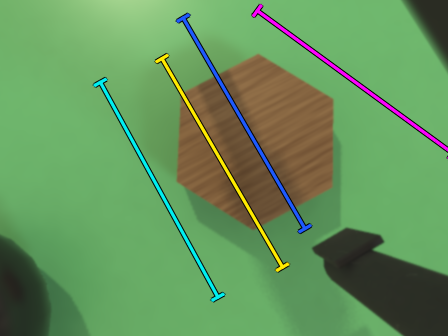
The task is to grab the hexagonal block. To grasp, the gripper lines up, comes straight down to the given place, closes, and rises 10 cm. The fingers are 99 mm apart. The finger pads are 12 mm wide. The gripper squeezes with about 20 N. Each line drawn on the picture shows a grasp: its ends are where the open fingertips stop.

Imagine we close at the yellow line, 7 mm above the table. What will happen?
It's held firmly, and lifts cleanly.
